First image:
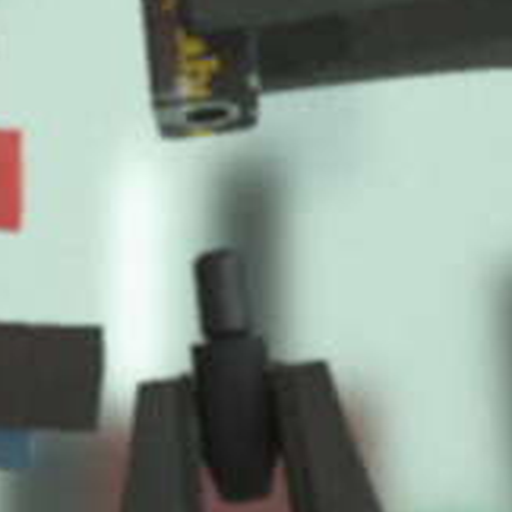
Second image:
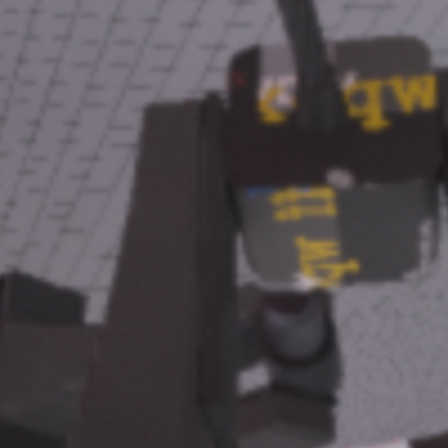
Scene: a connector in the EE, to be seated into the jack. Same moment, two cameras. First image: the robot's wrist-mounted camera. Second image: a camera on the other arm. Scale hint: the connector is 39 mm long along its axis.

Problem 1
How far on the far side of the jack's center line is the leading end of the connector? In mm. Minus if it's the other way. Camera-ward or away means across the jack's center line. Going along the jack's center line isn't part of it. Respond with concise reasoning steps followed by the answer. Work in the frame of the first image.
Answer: The first image: tip at (216, 252), jack at (207, 115)
The second image: tip at (289, 298), jack at (334, 217)
Let g be the gap along the axis, d the offset away from the first image's camera, and s the offset to the right in the first image
s ≈ -1.4 mm
In the first image it looks 21.6 mm out along the axis: 0.94 g + 0.35 d = 21.6
In the second image it looks -7.6 mm across the axis (right is positive): 1.0 d - 0.09 s = -7.6
Solving: g = 25.9 mm, d = -7.7 mm
=> -7.7
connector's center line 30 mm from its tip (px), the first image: (239, 441)
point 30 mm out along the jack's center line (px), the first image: (229, 282)
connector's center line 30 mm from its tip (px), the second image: (306, 371)
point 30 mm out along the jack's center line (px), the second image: (347, 315)
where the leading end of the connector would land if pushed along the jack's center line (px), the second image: (269, 211)
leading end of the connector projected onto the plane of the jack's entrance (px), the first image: (197, 100)
